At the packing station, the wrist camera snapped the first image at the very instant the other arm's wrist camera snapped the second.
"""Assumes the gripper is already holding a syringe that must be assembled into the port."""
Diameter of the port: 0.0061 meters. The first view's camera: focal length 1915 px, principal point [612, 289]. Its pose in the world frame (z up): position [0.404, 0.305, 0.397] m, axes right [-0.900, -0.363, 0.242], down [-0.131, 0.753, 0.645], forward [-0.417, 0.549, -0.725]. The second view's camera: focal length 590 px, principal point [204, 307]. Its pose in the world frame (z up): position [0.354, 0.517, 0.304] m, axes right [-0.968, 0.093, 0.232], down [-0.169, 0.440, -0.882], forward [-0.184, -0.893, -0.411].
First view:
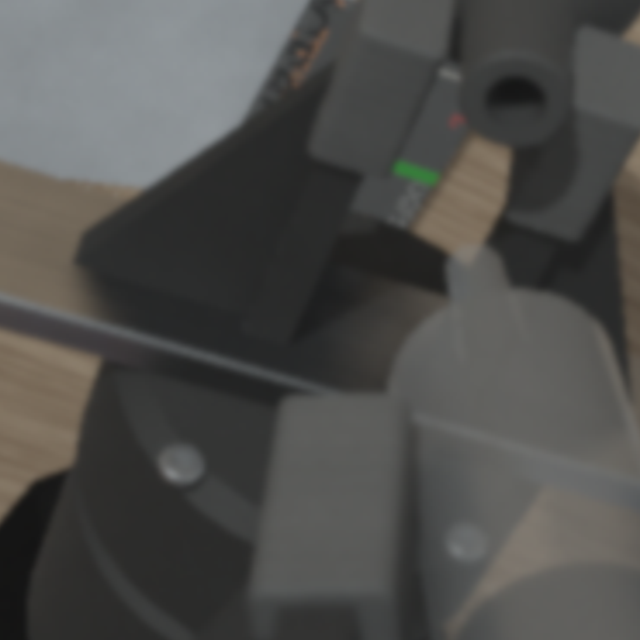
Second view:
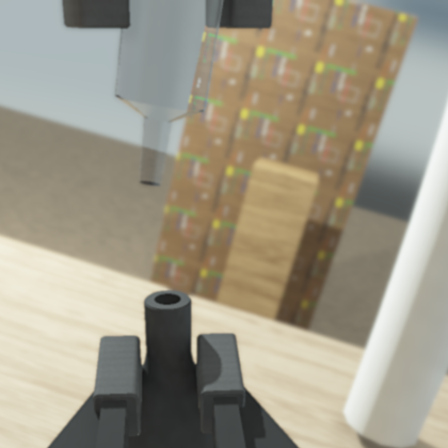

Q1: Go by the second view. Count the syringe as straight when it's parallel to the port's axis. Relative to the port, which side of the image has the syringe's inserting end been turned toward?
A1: Left
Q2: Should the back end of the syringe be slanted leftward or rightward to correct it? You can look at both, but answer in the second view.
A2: It should be slanted leftward.
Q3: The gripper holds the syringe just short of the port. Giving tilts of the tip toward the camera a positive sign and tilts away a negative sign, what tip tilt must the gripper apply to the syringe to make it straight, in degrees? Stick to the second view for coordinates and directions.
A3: -3°
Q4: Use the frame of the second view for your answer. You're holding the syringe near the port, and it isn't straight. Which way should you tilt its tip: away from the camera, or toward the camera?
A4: away
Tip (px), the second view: [149, 183]
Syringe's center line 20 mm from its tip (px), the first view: [511, 415]
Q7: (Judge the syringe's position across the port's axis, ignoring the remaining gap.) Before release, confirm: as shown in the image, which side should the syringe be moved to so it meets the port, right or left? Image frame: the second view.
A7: Right
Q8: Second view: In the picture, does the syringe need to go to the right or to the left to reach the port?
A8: It needs to go to the right.
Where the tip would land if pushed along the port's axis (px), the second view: [153, 301]
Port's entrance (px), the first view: [515, 102]
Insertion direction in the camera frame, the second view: [-0.01, 0.90, 0.44]
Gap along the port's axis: 26.7 mm
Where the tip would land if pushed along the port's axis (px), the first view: [480, 103]
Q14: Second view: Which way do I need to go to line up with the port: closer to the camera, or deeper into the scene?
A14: Deeper into the scene.
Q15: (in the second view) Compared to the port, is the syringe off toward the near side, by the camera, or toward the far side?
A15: Toward the near side, 1.3 mm.
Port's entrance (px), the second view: [167, 299]
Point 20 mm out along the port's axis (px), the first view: [513, 220]
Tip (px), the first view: [473, 265]
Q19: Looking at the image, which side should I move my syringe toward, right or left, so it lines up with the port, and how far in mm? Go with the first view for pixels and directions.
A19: Right, 3.4 mm
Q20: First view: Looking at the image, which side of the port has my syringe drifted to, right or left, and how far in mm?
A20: Left, 3.4 mm
